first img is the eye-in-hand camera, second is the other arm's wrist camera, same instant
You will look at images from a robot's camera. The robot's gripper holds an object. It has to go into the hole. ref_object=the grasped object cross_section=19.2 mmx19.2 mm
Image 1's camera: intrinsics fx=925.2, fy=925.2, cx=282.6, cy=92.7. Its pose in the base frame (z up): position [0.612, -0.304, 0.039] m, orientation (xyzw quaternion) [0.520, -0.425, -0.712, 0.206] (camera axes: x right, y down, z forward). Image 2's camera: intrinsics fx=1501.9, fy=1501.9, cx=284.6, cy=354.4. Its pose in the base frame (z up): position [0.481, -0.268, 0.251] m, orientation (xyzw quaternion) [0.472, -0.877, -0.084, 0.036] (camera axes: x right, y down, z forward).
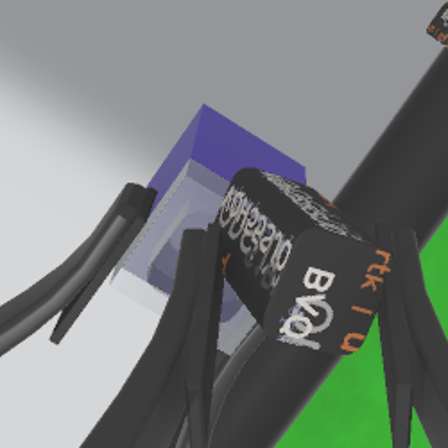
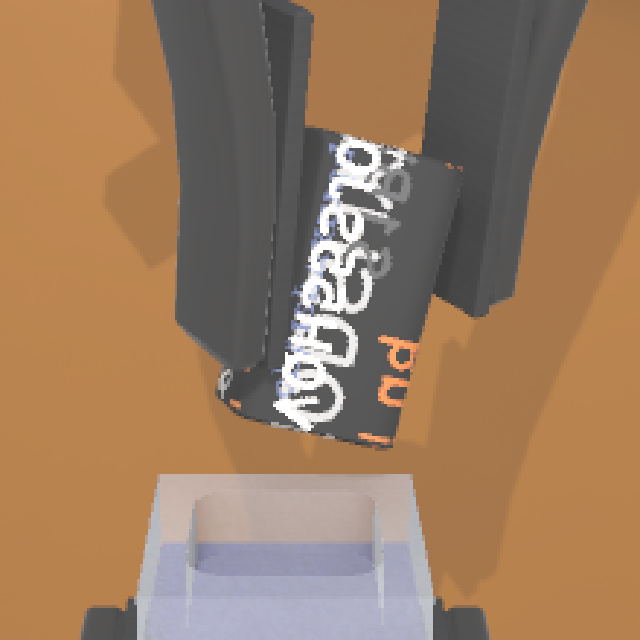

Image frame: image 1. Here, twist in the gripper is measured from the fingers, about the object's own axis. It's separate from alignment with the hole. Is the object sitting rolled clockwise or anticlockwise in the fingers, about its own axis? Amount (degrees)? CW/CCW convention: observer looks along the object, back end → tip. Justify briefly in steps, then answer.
Across its tip, its midline runs from (243, 268) to (282, 176)
Square in the fingers, that would run from (263, 269) to (261, 174)
So it's rolled about 25° clockwise
Answer: Clockwise, 25°

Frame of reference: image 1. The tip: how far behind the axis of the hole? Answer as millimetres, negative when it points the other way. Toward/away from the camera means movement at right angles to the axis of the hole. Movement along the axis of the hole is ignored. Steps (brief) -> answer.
Image 1: tip at (262, 222), hole at (209, 268)
Image 2: tip at (300, 422), hole at (285, 530)
Let g be the gap along the axis, d the offset away from image 1's camera, and s the offset to the right in image 1
s ≈ 9.6 mm
In image 1 it looks -10.0 mm out along the axis: 0.49 g + 0.87 d - 0.04 s = -10.0
In image 2 it looks 12.6 mm out along the axis: 0.9 g - 0.39 d + 0.21 s = 12.6
Solving: g = 5.6 mm, d = -14.2 mm
Answer: -14.2

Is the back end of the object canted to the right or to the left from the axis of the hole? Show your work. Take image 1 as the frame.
Tip at (262, 222)
30 mm back along its center line: (324, 286)
If it were straight, that would be at (259, 306)
The difference has a component of 63.2 px to the right
At about 6.19 px/mm, that's 63.2 / 6.19 = 10.2 mm
Its back end leans asin(10.2 / 30) = 20° that way, so its tip points to the left
Answer: Right

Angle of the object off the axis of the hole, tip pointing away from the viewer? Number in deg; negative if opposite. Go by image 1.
7

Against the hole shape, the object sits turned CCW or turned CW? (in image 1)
CCW
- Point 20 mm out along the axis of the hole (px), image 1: (200, 323)
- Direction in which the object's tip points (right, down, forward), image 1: [-0.35, -0.22, 0.91]
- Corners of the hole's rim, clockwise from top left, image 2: (195, 490), (375, 490), (386, 575), (183, 575)
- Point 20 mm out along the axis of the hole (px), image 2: (285, 356)
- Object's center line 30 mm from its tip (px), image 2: (364, 172)
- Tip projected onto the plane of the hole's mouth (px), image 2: (300, 466)
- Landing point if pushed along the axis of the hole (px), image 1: (263, 209)

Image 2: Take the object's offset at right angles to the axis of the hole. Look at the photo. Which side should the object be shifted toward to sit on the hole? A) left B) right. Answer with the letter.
A

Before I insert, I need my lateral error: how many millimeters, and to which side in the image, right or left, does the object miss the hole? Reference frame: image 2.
1.7 mm, right
